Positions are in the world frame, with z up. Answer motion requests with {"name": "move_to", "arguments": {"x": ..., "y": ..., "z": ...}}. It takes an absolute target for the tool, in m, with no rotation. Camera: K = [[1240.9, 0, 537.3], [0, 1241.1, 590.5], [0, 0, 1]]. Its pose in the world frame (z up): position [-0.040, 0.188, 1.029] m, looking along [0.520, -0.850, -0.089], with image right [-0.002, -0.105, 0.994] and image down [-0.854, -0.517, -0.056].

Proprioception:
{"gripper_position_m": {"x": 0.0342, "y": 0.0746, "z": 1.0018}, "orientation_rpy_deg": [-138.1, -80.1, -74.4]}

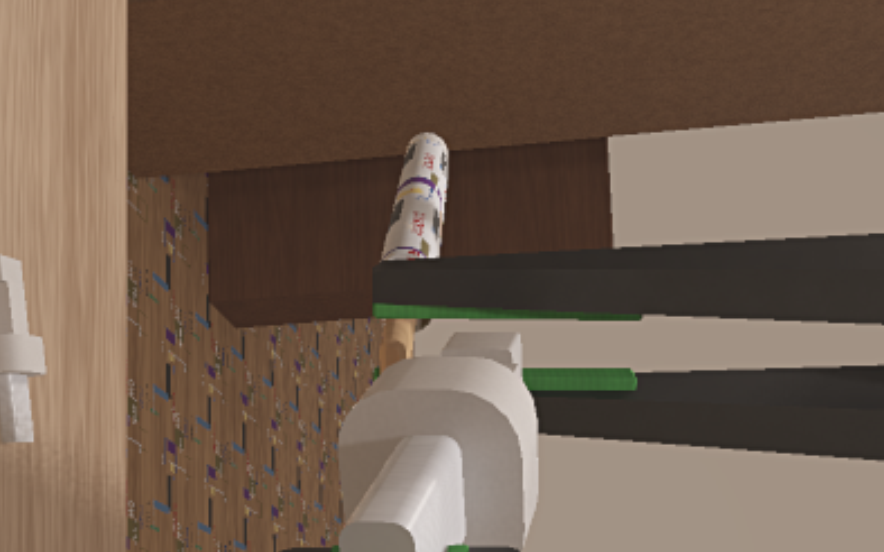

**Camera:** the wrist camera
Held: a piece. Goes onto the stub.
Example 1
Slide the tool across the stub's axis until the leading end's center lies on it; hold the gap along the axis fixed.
{"name": "move_to", "arguments": {"x": 0.0342, "y": 0.0772, "z": 0.9876}}
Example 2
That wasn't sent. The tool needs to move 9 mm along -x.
{"name": "move_to", "arguments": {"x": 0.0252, "y": 0.0746, "z": 1.0018}}
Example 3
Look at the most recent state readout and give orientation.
[-138.1, -80.1, -74.4]
